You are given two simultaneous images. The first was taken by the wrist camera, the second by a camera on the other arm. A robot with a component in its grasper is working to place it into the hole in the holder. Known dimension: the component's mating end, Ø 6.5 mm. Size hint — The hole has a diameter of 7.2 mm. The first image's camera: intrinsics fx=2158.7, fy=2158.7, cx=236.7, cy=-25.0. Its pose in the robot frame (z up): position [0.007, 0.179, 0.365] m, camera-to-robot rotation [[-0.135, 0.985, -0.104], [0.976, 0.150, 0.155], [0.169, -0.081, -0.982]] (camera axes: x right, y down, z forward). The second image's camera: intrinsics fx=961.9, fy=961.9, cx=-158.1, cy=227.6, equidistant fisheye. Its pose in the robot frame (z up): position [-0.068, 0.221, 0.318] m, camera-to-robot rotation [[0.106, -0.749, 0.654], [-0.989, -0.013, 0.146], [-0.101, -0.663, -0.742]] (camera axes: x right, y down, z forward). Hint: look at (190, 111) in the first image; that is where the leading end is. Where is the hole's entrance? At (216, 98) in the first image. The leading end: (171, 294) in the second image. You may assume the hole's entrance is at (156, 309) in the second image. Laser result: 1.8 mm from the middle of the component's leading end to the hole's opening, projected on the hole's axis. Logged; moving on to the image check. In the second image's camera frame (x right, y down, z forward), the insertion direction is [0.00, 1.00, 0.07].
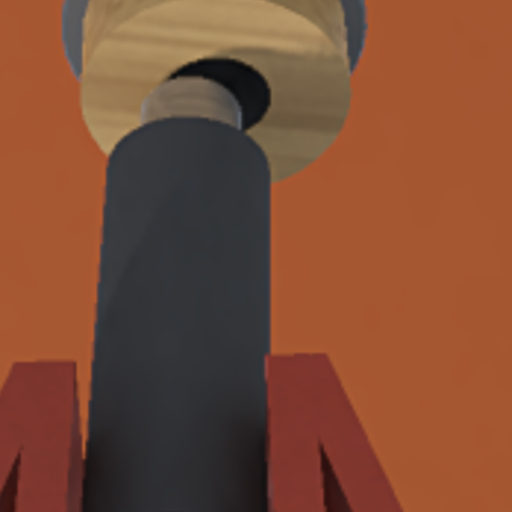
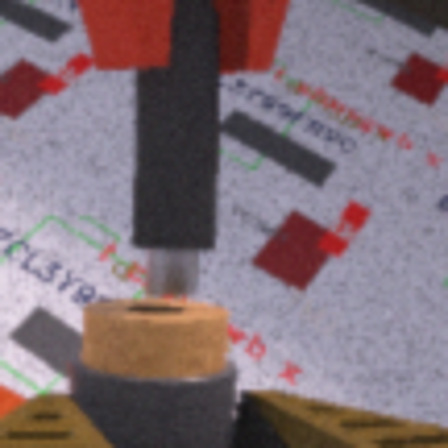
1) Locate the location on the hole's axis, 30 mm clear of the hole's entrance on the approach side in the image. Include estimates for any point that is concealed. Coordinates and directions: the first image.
(225, 473)

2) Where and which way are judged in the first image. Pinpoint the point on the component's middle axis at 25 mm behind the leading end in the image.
(178, 433)

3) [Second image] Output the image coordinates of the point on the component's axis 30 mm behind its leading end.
(177, 43)

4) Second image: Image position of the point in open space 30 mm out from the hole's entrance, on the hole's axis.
(160, 55)

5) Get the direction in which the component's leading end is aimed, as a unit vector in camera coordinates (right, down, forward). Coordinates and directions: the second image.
[-0.04, 1.00, 0.02]

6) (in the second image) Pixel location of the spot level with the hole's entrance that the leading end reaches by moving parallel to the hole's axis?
(170, 309)

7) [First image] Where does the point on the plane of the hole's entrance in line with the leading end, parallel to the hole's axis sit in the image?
(190, 92)

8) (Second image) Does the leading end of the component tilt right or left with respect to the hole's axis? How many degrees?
Left, 1°

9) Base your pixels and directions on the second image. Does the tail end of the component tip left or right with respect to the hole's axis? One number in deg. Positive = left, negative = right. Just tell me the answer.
-1

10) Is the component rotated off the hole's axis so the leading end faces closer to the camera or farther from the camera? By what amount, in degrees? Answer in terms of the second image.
Closer, 3°

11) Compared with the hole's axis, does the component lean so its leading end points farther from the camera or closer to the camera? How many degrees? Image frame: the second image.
Closer, 3°

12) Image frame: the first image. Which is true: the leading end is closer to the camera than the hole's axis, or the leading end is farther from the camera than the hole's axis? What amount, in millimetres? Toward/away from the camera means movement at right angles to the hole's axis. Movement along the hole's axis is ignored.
Closer, 0.5 mm
